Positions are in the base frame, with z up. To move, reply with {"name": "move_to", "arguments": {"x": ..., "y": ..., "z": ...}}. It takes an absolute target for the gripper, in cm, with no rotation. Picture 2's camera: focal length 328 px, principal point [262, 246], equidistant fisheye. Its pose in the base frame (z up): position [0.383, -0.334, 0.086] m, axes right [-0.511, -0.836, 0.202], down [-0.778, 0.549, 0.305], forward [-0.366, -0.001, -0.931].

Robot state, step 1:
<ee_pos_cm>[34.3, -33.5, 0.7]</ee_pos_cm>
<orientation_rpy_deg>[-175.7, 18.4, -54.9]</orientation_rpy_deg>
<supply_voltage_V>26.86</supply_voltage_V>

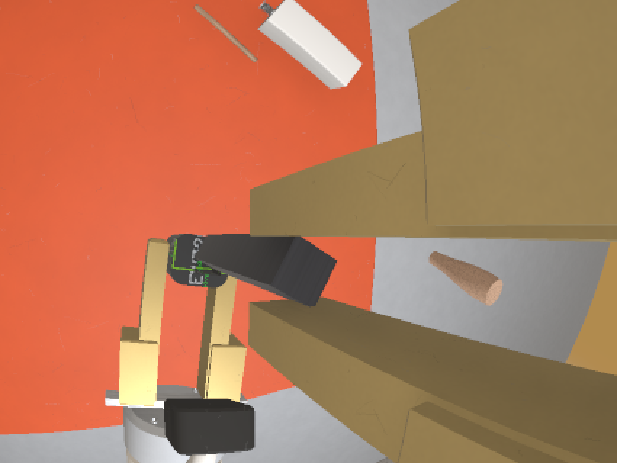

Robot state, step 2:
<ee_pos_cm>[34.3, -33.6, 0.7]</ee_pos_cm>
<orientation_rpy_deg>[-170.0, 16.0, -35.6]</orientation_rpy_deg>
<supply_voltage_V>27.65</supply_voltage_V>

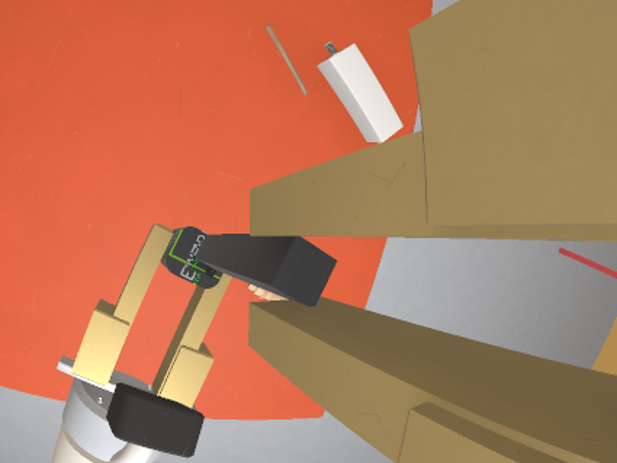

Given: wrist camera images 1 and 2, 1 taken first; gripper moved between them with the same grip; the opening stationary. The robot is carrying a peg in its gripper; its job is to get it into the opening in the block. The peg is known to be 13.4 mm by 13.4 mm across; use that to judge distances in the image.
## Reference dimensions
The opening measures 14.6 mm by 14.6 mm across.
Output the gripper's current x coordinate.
34.3 cm
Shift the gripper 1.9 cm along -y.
{"name": "move_to", "arguments": {"x": 34.3, "y": -35.5, "z": 0.7}}
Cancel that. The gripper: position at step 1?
[34.3, -33.5, 0.7]
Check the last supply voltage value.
27.65 V
